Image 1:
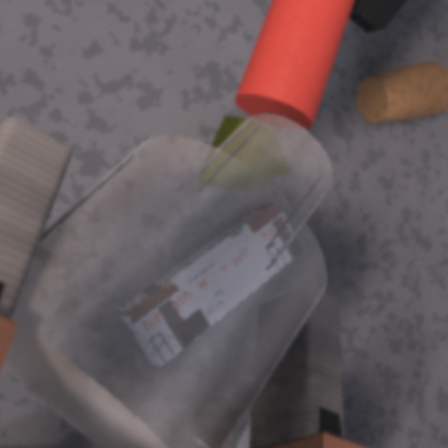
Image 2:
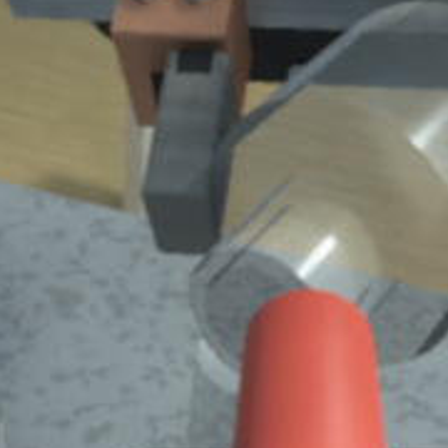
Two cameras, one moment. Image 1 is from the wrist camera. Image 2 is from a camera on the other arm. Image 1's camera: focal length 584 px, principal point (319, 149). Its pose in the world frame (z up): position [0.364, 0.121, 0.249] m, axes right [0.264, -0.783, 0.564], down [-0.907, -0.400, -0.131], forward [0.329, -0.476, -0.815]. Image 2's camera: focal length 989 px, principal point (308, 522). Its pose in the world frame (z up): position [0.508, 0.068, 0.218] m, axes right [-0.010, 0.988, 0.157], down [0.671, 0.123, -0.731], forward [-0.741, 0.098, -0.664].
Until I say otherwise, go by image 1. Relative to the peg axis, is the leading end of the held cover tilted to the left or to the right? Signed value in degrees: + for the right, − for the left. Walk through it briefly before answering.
Leading end at (286, 156)
50 mm back along its center line: (101, 373)
If it were straight, that would be at (195, 422)
The difference has a component of 97.8 px to the left
At about 6.44 px/mm, that's 97.8 / 6.44 = 15.2 mm
Its tail end leans asin(15.2 / 50) = 18° that way, so its leading end points to the right
So: +18

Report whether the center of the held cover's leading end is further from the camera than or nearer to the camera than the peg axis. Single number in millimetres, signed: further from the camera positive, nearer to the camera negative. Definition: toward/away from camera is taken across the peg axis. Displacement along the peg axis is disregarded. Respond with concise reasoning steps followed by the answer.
Image 1: leading end at (286, 156), peg at (273, 112)
Image 2: leading end at (258, 324), peg at (308, 349)
Let g be the gap along the axis, d the offset away from image 1's camera, and s the offset to the right in image 1
s ≈ 5.2 mm
In image 1 it looks 7.2 mm out along the axis: 0.95 g + 0.31 d - 0.01 s = 7.2
In image 2 it looks 3.1 mm out along the axis: 0.48 g - 0.72 d + 0.5 s = 3.1
Solving: g = 6.5 mm, d = 3.6 mm
So: +3.6

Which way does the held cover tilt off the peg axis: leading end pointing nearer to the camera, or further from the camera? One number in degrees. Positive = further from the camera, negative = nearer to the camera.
+23

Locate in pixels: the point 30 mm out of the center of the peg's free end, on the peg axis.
(219, 263)

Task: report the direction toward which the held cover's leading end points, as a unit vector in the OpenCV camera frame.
[0.49, -0.61, 0.63]

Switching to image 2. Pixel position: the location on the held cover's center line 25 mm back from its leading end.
(346, 228)

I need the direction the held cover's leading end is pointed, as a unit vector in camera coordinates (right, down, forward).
[-0.47, 0.66, -0.59]

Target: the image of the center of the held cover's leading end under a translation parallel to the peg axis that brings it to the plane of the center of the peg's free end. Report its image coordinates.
(256, 349)

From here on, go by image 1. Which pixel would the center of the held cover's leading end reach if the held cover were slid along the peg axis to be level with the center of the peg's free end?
(296, 126)

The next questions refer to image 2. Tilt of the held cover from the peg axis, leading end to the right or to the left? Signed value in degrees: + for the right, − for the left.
-27

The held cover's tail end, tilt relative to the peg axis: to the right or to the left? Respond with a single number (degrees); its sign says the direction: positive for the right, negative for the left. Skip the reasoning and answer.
+27
